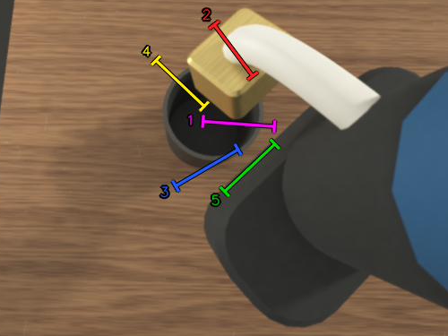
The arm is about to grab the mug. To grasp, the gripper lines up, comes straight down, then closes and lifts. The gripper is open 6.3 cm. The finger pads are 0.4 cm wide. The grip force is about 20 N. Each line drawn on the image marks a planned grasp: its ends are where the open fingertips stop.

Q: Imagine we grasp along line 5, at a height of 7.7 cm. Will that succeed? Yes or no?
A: No
